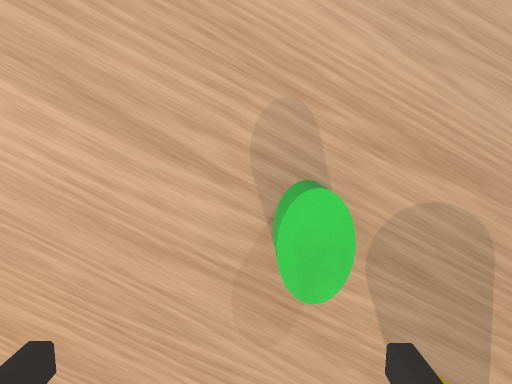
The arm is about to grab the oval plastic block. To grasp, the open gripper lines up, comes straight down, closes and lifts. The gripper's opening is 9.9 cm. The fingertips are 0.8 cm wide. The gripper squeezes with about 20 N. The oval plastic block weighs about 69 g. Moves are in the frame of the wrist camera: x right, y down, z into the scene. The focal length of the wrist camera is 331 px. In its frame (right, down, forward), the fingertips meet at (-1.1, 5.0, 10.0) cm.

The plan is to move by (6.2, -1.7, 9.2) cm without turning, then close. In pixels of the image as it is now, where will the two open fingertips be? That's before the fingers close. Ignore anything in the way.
(259, 248) and (430, 249)

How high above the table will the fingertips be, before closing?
2.0 cm

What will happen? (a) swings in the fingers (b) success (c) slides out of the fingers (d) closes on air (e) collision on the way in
b
